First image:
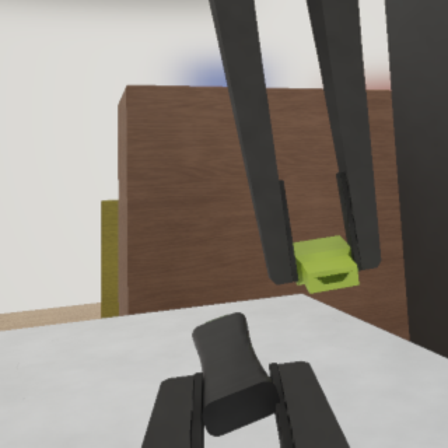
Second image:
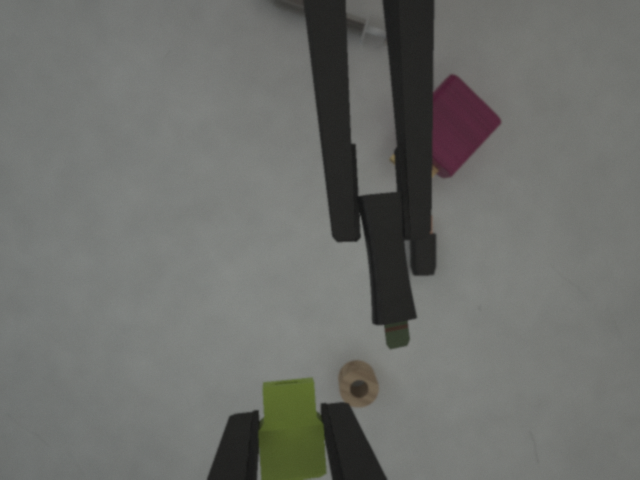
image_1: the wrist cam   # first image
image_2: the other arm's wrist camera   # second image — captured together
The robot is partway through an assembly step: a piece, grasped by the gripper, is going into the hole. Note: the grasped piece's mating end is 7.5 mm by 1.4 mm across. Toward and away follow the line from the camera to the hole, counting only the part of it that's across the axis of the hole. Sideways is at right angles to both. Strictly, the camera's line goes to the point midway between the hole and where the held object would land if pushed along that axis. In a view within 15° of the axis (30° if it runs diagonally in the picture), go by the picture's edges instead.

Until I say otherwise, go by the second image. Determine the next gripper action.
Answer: Tilt the piece's back end 3 degrees right and 6 degrees farther from the camera, pivoting on its leading end. Turn it 9 degrees clockwise, as seen from its back end. Shift the piece 31 mm left and 7 mm closer to the camera. Then push it straight in.
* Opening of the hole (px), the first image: (333, 279)
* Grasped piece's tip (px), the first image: (217, 319)
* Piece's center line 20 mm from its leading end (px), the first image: (226, 351)
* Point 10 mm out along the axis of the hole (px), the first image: (343, 294)
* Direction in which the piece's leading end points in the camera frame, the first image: [-0.21, 0.04, 0.98]
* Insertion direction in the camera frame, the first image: [-0.16, -0.06, 0.99]
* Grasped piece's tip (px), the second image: (397, 347)
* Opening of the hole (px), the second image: (288, 382)
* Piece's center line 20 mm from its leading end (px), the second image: (389, 278)
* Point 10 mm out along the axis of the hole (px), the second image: (285, 344)
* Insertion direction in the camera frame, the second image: [0.07, 0.99, -0.09]
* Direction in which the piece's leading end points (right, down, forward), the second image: [0.12, 0.99, 0.00]
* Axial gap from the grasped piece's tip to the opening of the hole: 6 mm
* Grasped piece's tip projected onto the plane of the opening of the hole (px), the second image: (399, 368)
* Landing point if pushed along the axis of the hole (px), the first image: (216, 309)
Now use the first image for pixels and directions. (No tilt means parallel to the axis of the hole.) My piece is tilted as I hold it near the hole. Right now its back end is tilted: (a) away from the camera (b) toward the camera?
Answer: b
